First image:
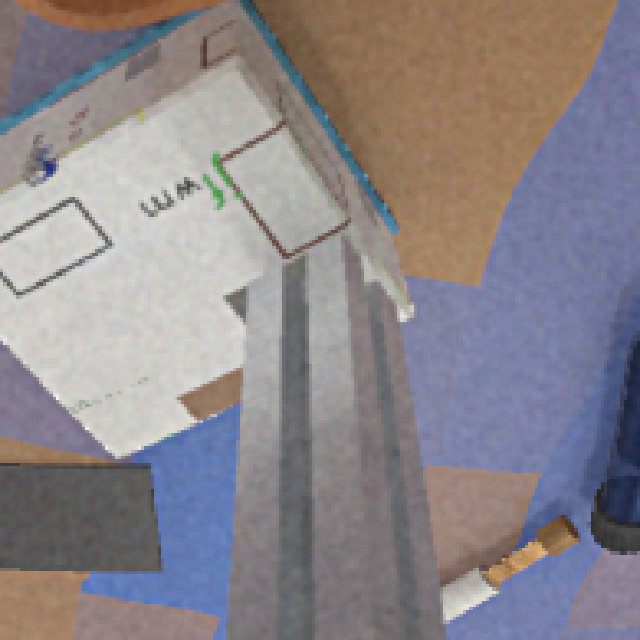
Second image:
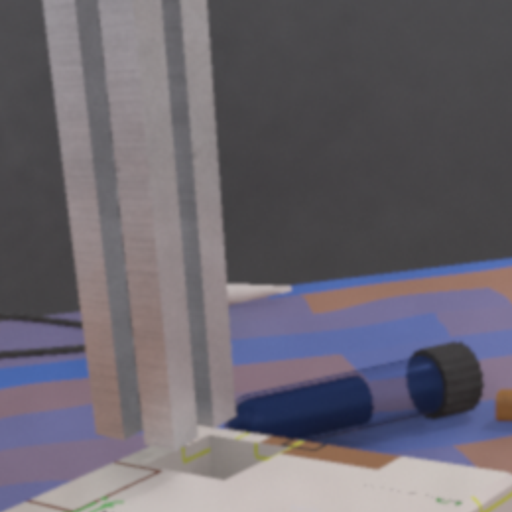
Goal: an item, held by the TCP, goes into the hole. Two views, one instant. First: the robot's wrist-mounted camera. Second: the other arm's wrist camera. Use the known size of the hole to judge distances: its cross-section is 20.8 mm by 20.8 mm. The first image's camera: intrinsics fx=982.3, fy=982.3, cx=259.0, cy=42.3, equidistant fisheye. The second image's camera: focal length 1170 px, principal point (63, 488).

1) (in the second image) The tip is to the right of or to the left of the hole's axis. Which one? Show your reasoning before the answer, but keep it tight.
Tip at (166, 425), hole at (216, 456)
Gap along the axis ≈ 7.1 mm
Pushed straight in, it lands at (169, 458)
Its miss has a component of 46.9 px to the left
Scale that way ≈ 4.99 px/mm
Offset = 46.9 / 4.99 = 9.4 mm
=> Left
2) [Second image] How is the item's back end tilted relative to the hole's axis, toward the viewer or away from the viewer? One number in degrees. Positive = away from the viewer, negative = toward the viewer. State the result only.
-4
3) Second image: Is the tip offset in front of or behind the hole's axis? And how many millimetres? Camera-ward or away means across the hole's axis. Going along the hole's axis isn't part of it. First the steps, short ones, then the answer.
The second image: tip at (166, 425), hole at (216, 456)
The first image: tip at (323, 294), hole at (296, 309)
Let g be the gap along the axis, d the offset away from the second image's camera, and s the offset to the right in the second image
s ≈ -9.4 mm
In the second image it looks 7.2 mm out along the axis: 0.95 g + 0.32 d + 0.01 s = 7.2
In the first image it looks 5.4 mm across the axis (right is positive): 0.91 d - 0.41 s = 5.4
Solving: g = 7.1 mm, d = 1.7 mm
=> Behind, 1.7 mm
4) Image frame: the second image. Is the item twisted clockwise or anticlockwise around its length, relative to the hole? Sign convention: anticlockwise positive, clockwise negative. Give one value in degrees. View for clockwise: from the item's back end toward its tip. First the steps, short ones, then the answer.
Across its tip, its midline runs from (127, 417) to (206, 433)
Matched to the hole, that would run from (129, 416) to (204, 433)
So it's rolled about 3° anticlockwise
=> 3
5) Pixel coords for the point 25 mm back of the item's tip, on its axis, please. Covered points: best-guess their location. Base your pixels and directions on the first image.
(328, 380)
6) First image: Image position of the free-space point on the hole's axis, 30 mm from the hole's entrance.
(310, 412)
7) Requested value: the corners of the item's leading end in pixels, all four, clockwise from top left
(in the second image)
(96, 434), (157, 401), (235, 415), (175, 451)
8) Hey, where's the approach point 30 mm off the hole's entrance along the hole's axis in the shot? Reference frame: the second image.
(202, 308)
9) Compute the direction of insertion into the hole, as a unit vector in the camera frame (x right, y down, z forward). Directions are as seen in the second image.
[0.13, 0.93, 0.33]
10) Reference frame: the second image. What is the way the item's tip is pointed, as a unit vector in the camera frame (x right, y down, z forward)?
[0.13, 0.91, 0.40]
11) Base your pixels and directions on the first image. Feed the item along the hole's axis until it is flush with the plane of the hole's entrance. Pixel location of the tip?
(319, 272)
